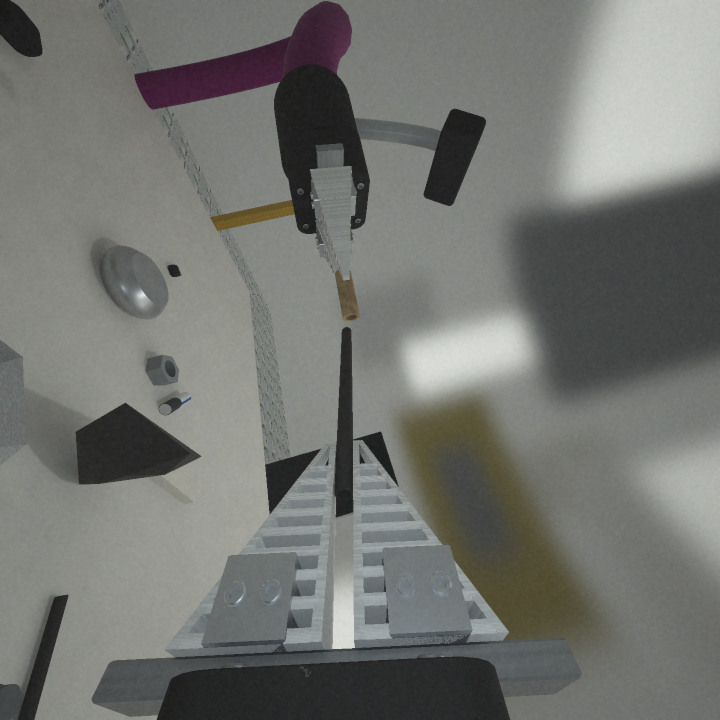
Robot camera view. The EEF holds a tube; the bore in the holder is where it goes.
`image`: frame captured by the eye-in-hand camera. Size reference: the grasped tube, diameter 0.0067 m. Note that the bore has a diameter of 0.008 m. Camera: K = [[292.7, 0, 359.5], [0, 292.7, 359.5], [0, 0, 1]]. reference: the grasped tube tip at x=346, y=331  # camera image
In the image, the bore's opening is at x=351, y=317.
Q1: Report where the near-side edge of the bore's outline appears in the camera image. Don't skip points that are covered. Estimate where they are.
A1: x=350, y=315
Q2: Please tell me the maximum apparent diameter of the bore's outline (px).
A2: 12 px
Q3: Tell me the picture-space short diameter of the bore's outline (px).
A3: 5 px
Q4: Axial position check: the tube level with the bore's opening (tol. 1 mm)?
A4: no
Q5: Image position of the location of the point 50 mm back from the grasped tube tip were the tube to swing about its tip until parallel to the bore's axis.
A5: x=359, y=403
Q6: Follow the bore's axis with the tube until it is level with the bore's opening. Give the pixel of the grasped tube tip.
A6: x=344, y=320
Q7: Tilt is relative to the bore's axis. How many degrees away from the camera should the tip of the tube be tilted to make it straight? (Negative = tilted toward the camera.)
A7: -41.7°
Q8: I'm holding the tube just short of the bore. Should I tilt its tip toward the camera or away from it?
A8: Toward the camera.
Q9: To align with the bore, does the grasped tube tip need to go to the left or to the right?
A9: right
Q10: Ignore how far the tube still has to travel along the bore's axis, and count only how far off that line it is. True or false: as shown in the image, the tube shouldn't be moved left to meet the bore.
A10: True
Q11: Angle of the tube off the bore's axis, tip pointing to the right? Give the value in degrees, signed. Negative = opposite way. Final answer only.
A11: 4.7
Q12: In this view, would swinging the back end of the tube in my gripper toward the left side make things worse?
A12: Yes
